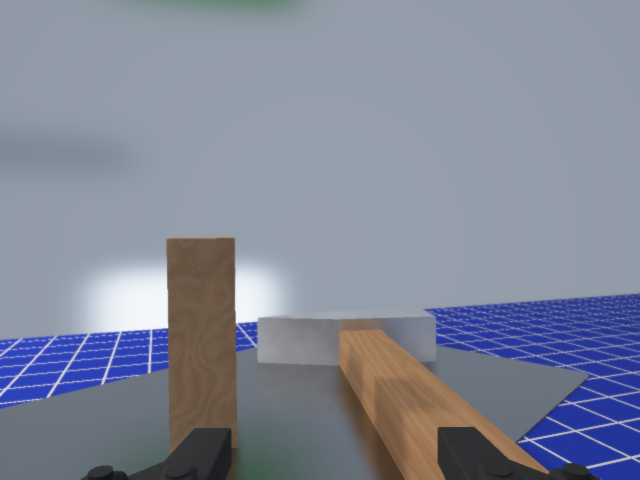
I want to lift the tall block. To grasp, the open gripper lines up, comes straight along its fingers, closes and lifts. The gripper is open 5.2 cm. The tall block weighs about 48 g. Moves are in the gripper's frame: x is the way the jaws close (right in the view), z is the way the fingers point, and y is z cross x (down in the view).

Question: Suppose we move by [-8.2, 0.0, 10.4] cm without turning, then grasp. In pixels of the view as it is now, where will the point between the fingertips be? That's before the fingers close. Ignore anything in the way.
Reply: [156, 344]

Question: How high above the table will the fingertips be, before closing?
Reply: 3.9 cm

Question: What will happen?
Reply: A finger hits the tall block on the way in.
